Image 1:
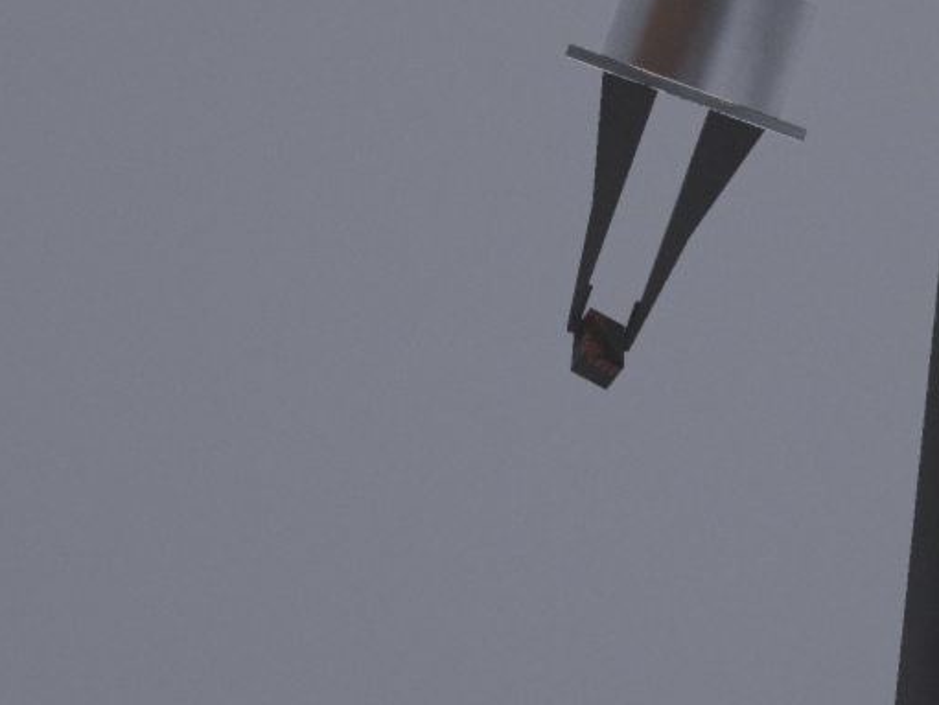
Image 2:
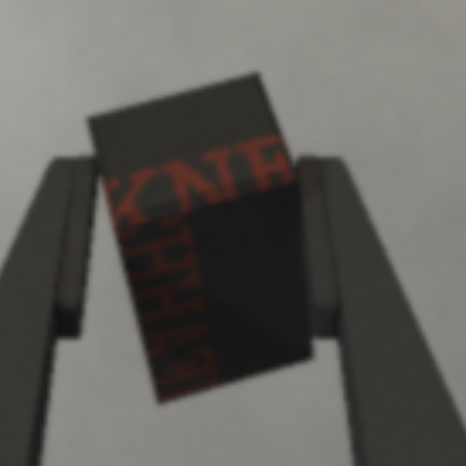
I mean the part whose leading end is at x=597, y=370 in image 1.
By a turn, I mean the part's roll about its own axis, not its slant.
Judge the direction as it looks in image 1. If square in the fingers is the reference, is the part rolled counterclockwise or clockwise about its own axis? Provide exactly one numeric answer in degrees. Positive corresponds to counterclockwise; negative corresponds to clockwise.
-14

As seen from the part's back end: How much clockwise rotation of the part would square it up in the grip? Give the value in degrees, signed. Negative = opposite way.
14

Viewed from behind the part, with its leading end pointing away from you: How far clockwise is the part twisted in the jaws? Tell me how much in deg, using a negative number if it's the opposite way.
-14
